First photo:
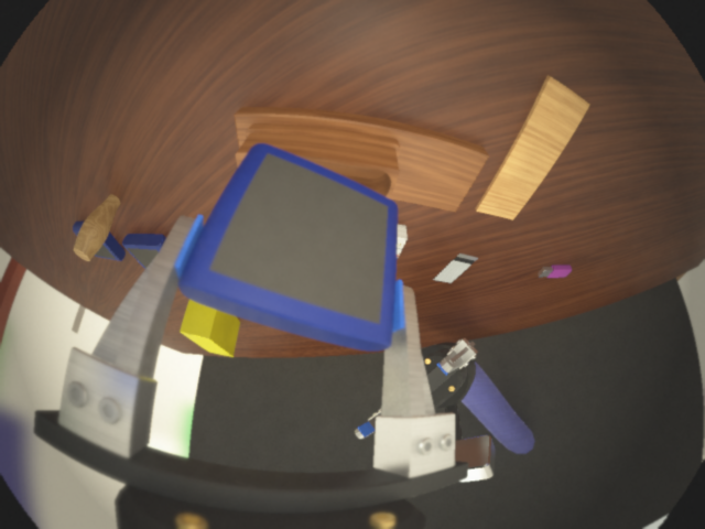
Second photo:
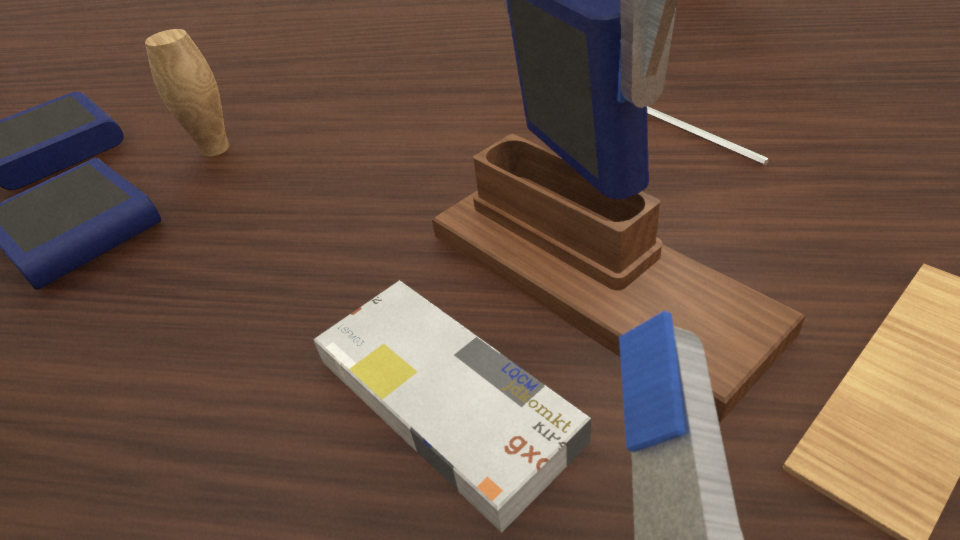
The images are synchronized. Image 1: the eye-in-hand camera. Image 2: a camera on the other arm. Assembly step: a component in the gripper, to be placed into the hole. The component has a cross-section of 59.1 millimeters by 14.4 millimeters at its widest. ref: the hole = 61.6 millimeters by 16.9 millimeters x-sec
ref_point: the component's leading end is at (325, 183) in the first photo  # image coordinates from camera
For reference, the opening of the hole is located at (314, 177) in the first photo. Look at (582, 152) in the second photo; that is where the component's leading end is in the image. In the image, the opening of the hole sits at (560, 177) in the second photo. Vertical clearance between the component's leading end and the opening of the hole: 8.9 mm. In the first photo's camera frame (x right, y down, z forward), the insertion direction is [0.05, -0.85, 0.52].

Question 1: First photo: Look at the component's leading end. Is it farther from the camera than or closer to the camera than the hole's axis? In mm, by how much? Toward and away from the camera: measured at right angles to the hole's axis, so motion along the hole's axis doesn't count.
closer, 5.6 mm
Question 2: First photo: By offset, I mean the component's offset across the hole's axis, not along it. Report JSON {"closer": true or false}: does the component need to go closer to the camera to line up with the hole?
{"closer": false}
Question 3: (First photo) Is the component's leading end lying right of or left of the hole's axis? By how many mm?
right, 4.4 mm
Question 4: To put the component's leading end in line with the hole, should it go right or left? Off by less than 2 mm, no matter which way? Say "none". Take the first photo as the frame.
left
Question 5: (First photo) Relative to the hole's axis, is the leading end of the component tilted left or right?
right
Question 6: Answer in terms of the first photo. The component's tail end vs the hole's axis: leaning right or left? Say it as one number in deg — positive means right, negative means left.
-4
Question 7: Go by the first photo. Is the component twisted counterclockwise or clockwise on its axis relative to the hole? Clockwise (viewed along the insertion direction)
clockwise
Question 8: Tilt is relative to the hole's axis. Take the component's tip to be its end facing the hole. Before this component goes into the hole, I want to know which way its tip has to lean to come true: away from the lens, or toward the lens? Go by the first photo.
Away from the lens
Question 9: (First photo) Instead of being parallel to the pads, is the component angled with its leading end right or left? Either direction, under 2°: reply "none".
right
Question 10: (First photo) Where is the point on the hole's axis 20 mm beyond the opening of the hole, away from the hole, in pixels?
(306, 212)
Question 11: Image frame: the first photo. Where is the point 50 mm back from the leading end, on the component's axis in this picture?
(289, 317)
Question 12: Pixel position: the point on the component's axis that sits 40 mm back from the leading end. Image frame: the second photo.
(569, 28)
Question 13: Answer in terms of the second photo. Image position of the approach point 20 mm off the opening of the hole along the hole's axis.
(558, 123)
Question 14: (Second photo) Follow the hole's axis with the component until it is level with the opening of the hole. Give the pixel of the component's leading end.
(582, 175)
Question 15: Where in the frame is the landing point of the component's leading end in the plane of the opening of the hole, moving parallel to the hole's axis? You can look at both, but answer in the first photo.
(327, 169)
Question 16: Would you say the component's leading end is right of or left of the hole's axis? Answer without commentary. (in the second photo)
right
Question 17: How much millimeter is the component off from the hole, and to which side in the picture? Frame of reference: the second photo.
7.2 mm to the right
